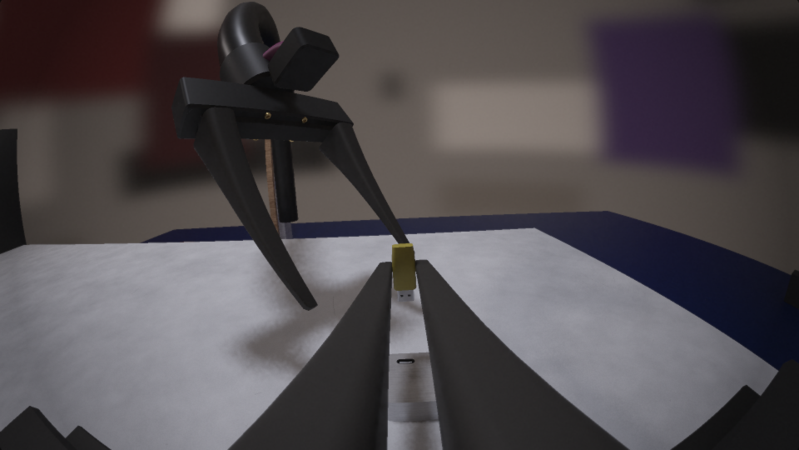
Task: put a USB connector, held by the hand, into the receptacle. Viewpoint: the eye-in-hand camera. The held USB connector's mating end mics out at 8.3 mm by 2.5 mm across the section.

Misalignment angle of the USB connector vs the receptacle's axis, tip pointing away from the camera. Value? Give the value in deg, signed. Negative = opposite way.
-1

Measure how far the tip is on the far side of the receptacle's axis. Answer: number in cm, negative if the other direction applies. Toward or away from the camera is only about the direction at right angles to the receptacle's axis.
+0.38

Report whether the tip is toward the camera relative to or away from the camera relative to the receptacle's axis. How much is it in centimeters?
0.38 cm away

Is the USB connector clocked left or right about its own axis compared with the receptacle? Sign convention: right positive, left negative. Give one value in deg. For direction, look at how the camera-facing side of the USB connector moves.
0
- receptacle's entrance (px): (405,361)
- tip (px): (405,300)
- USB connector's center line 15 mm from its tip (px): (404,272)
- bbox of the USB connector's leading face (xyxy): [397, 299, 414, 302]
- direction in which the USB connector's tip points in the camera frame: [0.06, 0.98, 0.19]
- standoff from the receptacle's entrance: 3.61 cm
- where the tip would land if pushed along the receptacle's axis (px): (407,356)
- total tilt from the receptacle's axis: 2°
